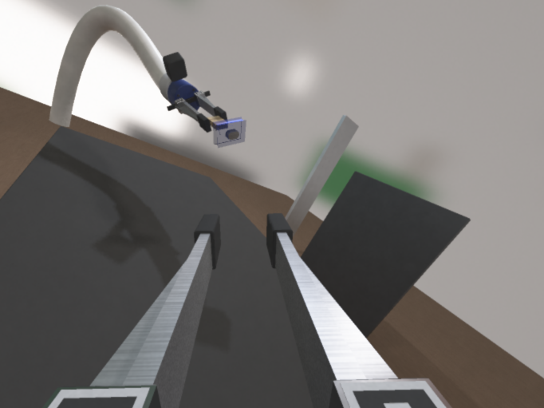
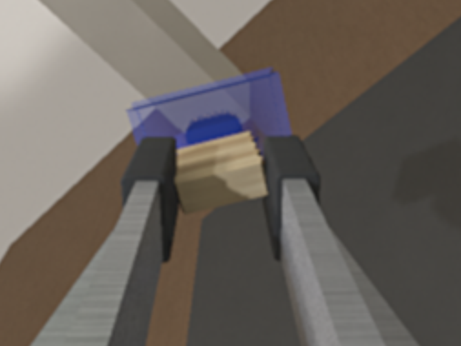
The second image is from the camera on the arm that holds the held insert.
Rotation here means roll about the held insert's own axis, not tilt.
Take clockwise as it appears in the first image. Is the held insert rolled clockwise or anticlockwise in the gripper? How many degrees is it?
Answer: clockwise, 13 degrees
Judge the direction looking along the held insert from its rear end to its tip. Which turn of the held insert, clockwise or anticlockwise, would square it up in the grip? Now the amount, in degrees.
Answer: clockwise, 13 degrees
